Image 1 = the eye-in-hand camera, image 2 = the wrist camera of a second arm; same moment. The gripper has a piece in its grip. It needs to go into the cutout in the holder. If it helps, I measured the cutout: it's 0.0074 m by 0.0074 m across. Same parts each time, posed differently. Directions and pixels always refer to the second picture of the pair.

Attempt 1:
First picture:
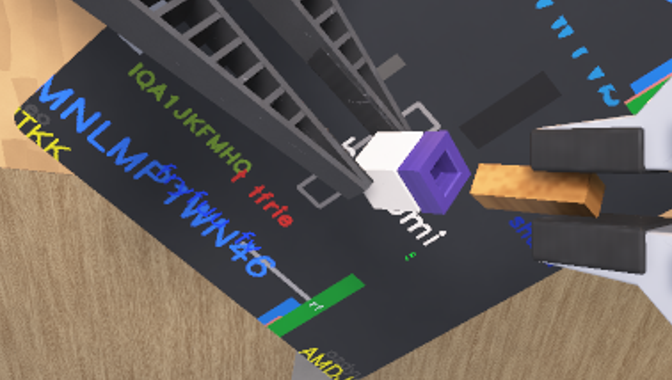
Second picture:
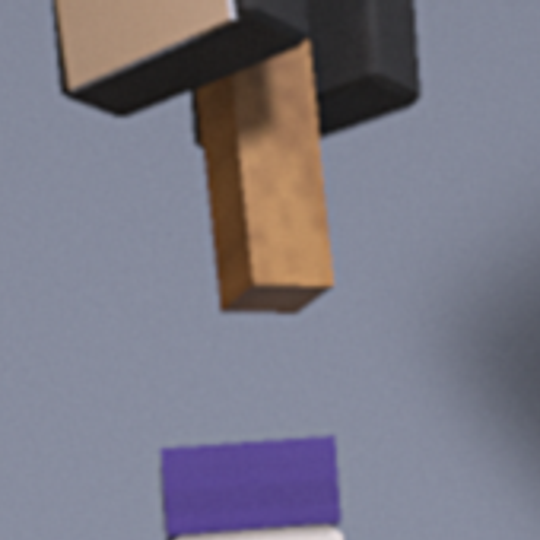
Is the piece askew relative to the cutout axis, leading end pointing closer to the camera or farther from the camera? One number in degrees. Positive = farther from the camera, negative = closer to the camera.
-3

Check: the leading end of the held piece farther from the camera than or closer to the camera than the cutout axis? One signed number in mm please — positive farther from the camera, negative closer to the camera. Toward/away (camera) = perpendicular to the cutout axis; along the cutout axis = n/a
0.4

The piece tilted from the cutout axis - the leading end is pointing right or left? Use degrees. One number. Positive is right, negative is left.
2

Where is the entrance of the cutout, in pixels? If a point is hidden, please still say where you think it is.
(242,454)

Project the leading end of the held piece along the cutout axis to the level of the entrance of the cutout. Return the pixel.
(288,451)

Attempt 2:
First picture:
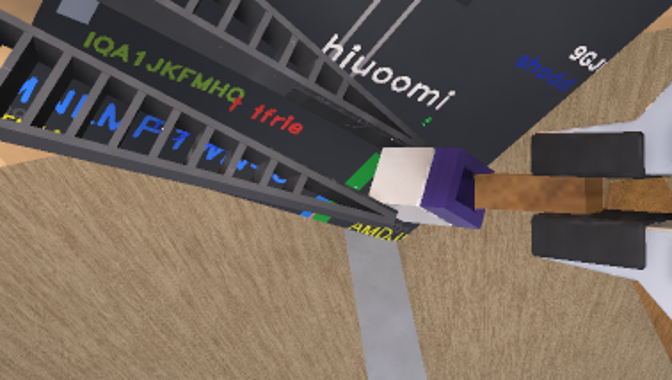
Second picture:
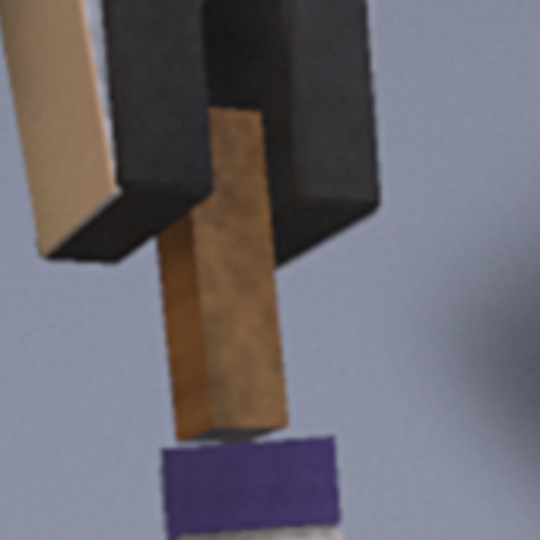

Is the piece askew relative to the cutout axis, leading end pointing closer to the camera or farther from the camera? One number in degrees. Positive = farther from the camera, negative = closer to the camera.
0

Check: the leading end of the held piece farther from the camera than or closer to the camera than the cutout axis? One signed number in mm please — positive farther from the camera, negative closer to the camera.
2.1

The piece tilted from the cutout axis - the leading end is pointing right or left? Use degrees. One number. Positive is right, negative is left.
1

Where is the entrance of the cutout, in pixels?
(242,454)

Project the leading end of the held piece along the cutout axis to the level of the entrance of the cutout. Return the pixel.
(233,459)

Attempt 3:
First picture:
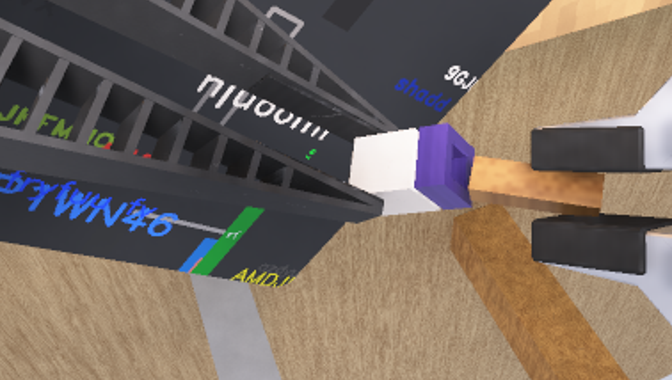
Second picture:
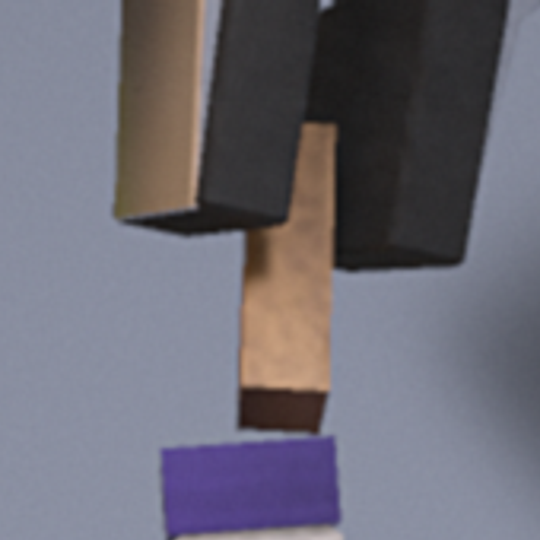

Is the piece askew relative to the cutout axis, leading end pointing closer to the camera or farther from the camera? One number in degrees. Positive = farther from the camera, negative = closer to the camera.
-21

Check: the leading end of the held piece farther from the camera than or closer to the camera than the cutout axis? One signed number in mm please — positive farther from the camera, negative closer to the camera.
-0.3

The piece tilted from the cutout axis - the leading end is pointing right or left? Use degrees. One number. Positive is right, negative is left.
-6

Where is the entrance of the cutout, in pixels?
(242,454)

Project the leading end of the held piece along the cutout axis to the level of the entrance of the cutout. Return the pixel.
(284,450)

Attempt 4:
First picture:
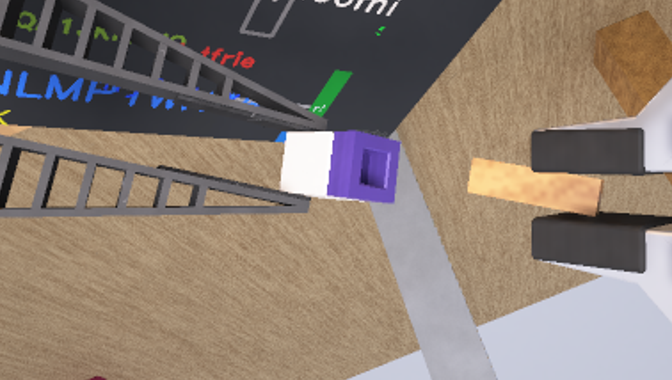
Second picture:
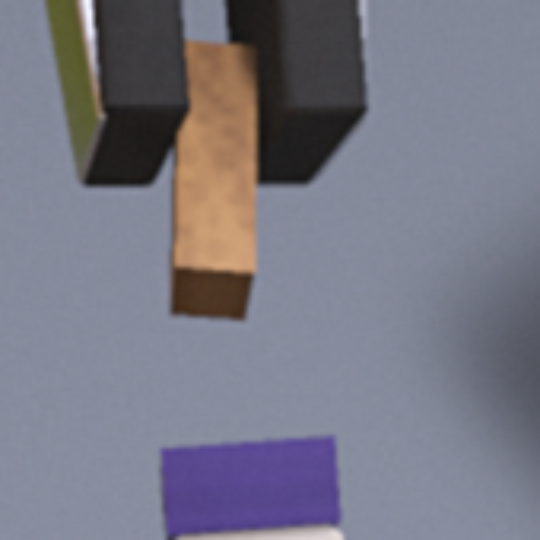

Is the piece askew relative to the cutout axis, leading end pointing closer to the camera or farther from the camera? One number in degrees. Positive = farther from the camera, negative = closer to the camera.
-23

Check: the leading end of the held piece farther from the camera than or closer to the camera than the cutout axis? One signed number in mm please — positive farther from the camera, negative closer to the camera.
12.8

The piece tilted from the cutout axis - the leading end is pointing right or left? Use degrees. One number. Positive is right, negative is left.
-4

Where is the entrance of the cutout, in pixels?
(242,454)

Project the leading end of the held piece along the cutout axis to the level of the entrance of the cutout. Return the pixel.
(225,475)

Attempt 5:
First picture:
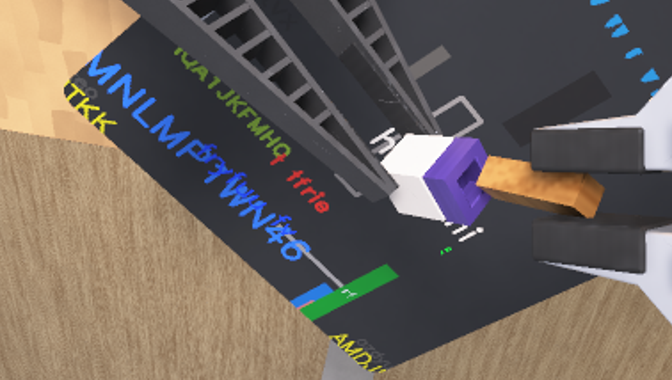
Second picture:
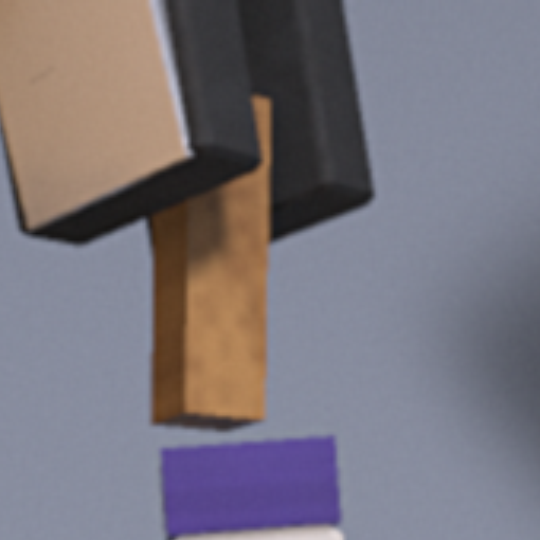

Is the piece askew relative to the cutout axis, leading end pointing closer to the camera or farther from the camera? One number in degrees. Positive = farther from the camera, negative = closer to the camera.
0

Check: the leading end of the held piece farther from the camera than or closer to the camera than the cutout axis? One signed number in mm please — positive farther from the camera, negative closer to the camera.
0.4

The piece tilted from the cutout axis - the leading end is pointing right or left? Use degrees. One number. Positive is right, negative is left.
-5

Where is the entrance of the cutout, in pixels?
(242,454)

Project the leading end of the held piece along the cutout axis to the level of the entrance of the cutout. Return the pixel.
(210,458)

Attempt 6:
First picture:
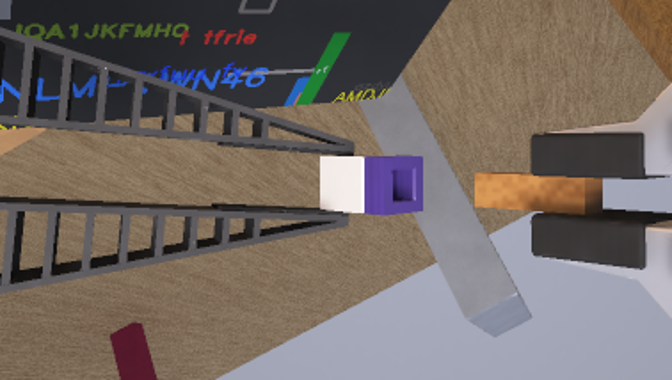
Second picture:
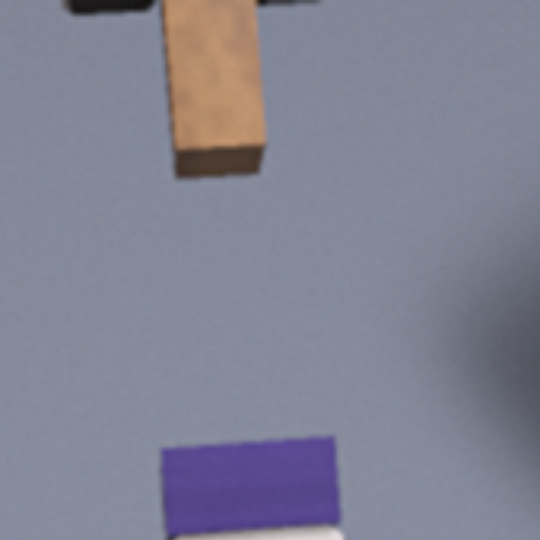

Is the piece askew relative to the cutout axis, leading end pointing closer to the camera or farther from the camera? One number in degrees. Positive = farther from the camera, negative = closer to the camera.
0

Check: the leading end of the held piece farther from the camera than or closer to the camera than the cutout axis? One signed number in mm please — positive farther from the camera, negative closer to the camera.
0.0

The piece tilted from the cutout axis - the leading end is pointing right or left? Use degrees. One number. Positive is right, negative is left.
0

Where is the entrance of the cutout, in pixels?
(242,454)

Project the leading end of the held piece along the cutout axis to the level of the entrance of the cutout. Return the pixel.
(242,454)
